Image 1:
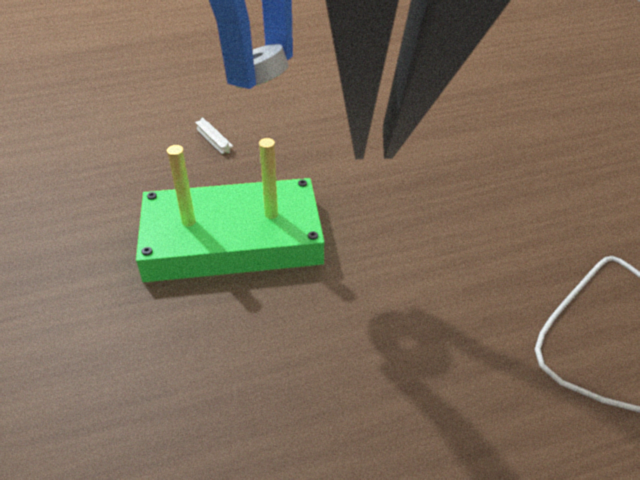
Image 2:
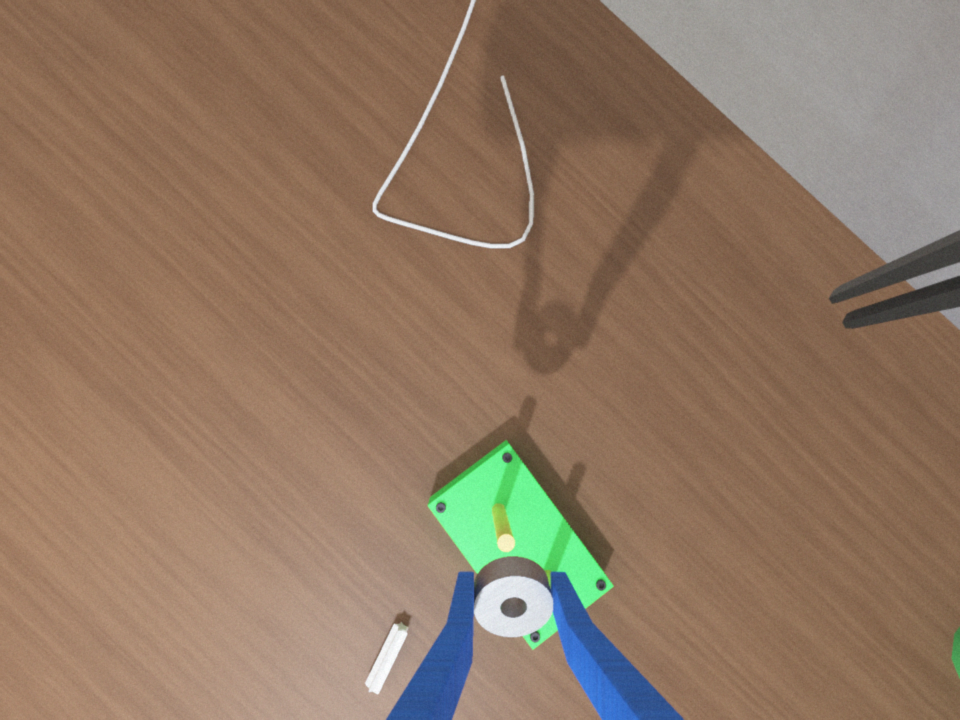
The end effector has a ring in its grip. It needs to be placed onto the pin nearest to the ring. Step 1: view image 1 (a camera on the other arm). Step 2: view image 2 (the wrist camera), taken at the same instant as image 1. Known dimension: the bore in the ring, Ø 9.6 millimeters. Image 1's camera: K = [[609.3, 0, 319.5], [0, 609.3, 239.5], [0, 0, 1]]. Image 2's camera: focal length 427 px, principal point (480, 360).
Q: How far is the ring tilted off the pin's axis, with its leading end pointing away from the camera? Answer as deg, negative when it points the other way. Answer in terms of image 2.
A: -21
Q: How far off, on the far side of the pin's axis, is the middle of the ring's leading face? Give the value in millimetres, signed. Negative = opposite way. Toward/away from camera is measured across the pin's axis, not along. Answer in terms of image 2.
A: 1.0
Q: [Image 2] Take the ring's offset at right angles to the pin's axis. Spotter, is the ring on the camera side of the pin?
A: No
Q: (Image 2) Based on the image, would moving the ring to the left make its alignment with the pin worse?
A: Yes
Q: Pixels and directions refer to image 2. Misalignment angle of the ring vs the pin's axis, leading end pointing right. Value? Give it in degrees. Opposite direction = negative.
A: 5
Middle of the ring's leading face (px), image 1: (261, 75)
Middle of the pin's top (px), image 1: (266, 142)
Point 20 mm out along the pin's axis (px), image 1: (264, 108)
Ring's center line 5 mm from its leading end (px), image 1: (257, 65)
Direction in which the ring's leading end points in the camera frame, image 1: [0.32, 0.80, 0.51]
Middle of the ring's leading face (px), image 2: (511, 585)
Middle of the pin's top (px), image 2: (506, 543)
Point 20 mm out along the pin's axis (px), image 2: (510, 561)
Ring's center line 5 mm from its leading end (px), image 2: (512, 596)
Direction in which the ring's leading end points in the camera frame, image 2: [-0.02, -0.32, 0.95]
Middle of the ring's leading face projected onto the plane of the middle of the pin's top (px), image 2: (503, 546)
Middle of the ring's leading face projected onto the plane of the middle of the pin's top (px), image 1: (265, 140)
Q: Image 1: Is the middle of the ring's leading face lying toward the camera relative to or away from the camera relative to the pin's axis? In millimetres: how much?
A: Away, 2.0 mm
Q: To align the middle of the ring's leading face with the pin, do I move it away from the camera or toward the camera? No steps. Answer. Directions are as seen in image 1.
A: Toward
